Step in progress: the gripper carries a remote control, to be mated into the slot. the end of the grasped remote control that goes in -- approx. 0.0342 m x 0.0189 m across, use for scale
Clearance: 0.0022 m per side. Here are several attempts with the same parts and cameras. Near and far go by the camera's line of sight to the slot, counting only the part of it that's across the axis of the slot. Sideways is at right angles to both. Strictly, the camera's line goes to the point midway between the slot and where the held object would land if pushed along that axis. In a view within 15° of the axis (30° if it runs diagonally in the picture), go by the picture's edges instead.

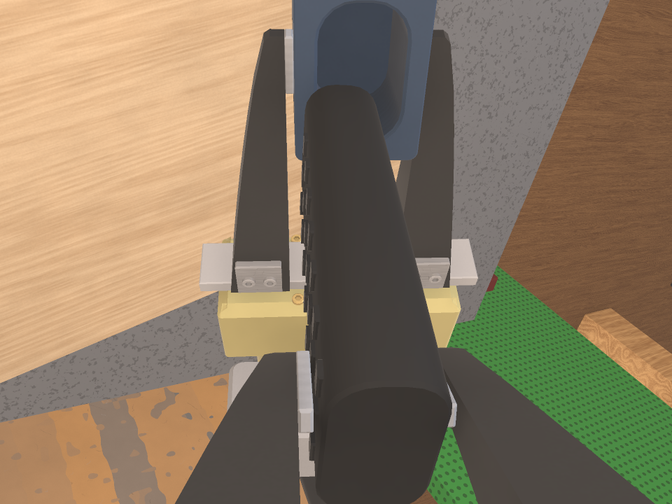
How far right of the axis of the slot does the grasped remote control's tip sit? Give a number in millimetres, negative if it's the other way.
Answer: -9

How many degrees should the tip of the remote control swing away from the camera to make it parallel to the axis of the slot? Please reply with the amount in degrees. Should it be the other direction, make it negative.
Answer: 0.0

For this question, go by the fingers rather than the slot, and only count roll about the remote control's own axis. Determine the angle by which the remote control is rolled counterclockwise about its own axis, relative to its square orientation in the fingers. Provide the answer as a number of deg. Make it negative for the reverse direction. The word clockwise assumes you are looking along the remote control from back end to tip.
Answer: -3.0

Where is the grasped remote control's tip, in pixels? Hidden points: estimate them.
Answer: (337, 143)

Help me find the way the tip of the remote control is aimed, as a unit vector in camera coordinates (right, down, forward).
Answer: [-0.07, -0.63, 0.77]

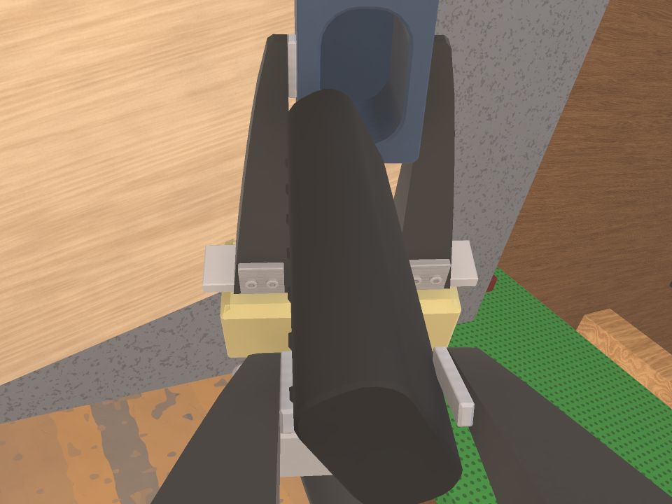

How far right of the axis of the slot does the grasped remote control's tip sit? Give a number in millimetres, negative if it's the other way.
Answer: -10

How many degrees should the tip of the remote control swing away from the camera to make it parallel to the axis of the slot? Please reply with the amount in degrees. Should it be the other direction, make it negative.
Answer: -0.5

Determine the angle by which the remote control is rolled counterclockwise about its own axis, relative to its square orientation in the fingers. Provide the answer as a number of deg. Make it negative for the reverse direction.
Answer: 28.1

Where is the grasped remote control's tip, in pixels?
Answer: (337, 145)

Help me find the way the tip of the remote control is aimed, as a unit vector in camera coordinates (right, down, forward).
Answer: [-0.07, -0.62, 0.78]

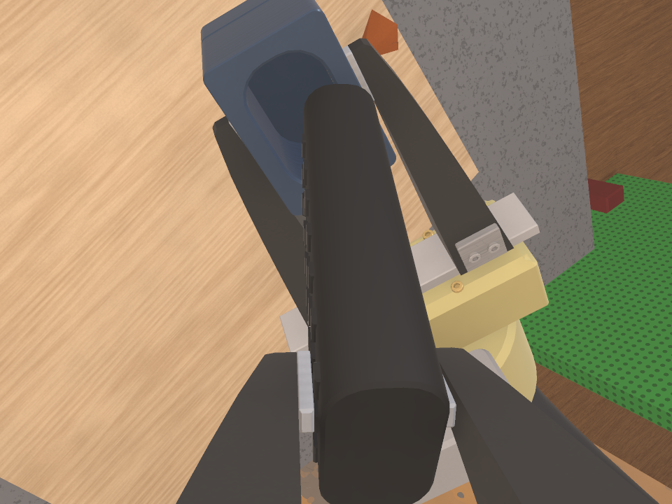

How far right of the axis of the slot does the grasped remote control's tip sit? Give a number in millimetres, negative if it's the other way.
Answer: 6

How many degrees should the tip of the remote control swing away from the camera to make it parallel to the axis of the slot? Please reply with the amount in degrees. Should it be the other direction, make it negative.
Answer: 2.4

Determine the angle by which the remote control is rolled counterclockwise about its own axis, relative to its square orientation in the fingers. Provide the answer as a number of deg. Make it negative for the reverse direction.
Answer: 0.0

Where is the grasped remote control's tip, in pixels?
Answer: (338, 142)

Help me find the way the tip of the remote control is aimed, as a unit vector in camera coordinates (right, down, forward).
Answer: [-0.07, -0.63, 0.77]

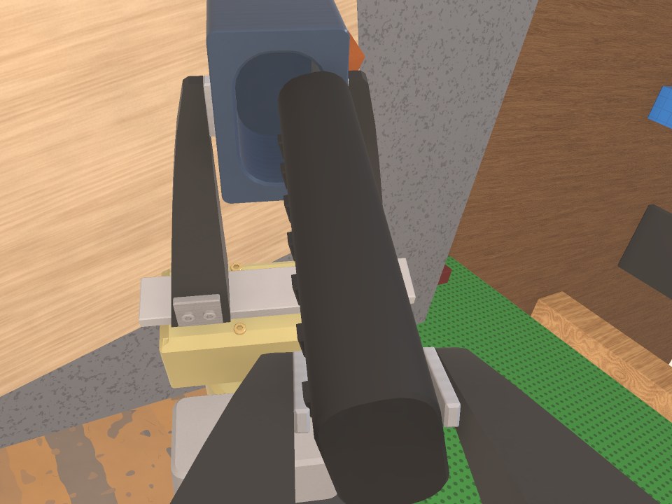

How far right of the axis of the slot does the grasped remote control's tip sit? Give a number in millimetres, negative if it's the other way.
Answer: 10

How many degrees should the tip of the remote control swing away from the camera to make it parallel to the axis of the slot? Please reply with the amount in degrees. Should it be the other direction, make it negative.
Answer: 2.5

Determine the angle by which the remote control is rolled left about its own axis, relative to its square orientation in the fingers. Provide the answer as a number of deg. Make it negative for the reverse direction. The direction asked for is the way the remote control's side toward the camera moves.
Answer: 12.8

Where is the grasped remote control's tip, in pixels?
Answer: (321, 130)

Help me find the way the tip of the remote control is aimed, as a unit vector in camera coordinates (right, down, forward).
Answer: [-0.12, -0.67, 0.73]

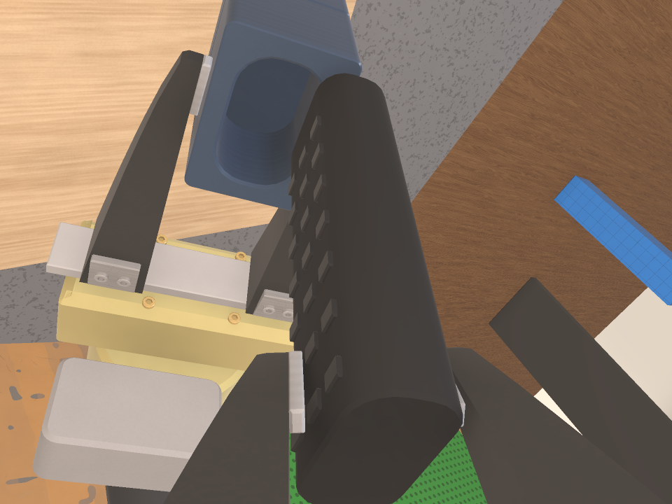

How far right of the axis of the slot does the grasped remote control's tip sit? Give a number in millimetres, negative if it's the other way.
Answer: 18

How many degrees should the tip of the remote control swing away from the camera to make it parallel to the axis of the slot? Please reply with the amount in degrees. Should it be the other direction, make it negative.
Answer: -0.5

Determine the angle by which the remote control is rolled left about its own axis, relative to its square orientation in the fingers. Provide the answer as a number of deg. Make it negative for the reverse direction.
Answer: -18.8

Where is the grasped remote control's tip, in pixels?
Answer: (336, 131)

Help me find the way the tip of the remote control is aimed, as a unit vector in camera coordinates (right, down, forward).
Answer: [-0.06, -0.67, 0.74]

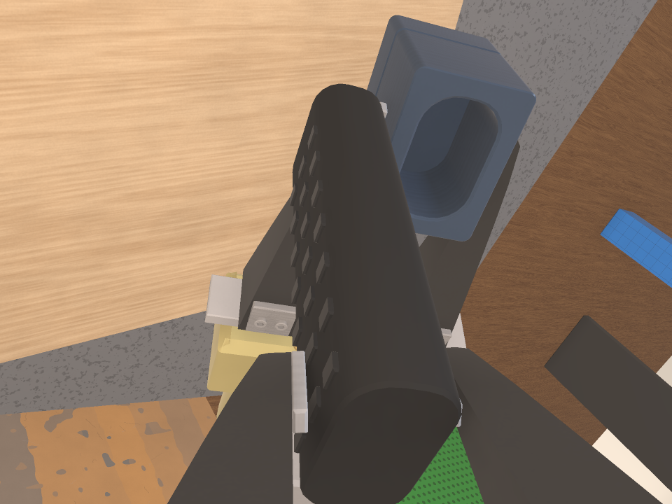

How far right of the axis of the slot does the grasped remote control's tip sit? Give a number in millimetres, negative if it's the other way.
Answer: -27

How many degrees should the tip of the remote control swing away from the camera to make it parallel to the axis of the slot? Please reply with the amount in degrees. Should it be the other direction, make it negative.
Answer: 1.9

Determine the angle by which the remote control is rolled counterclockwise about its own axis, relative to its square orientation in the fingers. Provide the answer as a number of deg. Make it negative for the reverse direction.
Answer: -15.7

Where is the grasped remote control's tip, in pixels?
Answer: (335, 142)

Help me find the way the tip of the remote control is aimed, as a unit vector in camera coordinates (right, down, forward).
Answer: [-0.07, -0.63, 0.77]

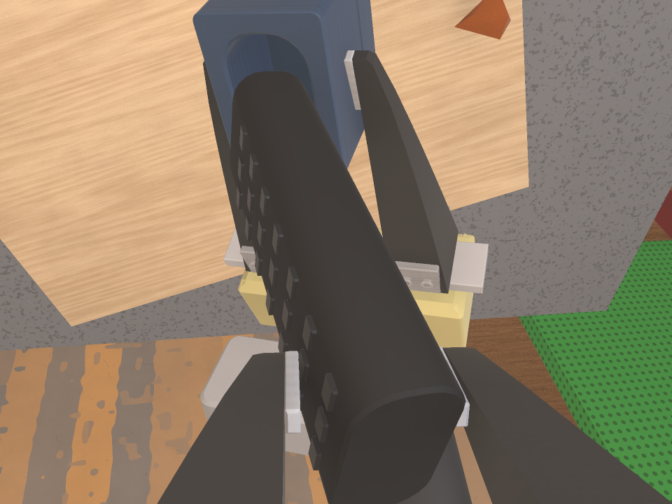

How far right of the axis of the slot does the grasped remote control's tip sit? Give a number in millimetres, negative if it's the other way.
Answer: 2

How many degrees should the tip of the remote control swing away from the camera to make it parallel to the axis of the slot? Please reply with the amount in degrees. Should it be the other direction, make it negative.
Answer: -19.4

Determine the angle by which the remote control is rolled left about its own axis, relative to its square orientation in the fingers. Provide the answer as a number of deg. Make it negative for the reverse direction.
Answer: -6.7

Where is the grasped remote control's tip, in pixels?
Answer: (266, 130)

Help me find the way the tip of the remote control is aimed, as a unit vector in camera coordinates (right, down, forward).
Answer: [-0.28, -0.66, 0.70]
